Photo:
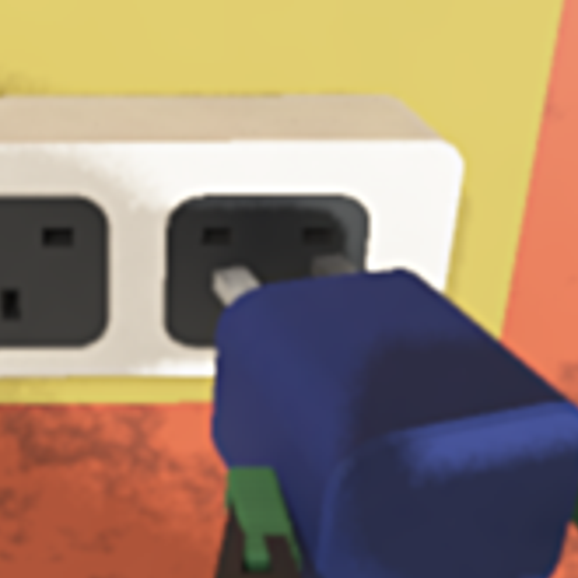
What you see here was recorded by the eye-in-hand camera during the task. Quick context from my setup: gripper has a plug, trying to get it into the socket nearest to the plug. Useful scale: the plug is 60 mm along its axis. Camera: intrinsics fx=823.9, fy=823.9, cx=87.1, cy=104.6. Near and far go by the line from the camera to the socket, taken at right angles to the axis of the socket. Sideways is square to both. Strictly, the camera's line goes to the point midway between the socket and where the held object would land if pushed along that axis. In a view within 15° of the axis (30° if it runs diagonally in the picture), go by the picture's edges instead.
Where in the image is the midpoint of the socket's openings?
[265, 274]
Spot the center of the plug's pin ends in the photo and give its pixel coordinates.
[273, 308]
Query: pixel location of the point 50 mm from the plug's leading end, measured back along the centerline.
[415, 482]
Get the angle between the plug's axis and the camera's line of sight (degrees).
42°
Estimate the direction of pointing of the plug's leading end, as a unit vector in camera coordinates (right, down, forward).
[-0.24, -0.32, 0.92]
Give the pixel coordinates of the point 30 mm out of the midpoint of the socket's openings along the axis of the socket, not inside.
[297, 357]
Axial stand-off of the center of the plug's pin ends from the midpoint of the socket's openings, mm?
9.3 mm
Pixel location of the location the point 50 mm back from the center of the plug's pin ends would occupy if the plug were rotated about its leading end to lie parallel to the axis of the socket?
[342, 490]
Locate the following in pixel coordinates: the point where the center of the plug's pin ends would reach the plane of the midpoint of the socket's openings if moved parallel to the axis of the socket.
[264, 285]
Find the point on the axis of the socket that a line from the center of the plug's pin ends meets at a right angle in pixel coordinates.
[274, 297]
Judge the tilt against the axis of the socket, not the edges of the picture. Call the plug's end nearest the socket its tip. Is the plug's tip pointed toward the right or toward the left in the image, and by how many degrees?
Toward the left, 13°
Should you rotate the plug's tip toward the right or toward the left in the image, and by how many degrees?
Toward the right, 13°
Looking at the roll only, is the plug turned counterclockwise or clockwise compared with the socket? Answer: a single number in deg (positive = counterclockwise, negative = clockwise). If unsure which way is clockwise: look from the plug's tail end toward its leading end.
0
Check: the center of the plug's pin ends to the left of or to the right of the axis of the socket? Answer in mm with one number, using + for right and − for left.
-0.9
